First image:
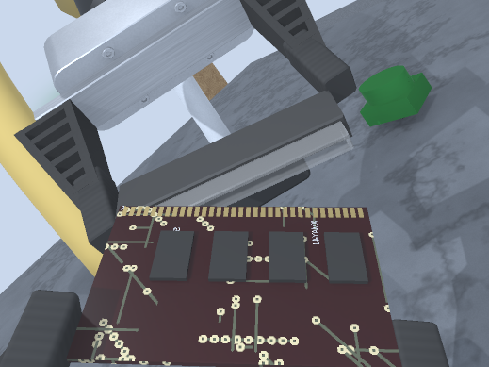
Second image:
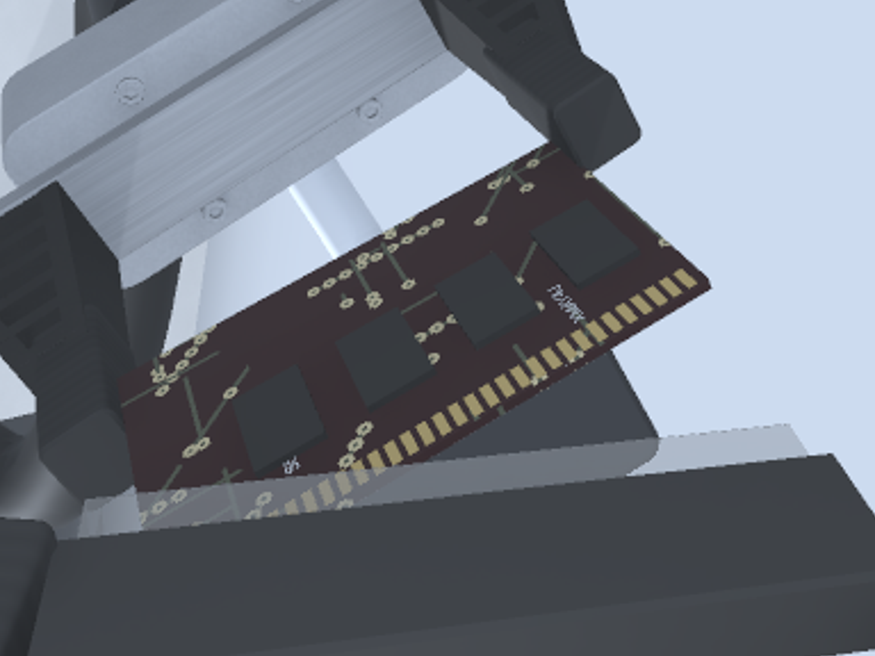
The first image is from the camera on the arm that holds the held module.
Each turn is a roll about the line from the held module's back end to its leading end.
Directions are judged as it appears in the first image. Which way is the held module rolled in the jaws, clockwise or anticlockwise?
Anticlockwise
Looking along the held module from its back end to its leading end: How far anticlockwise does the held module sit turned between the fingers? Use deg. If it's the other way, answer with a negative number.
5.8
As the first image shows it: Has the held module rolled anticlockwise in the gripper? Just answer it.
Yes
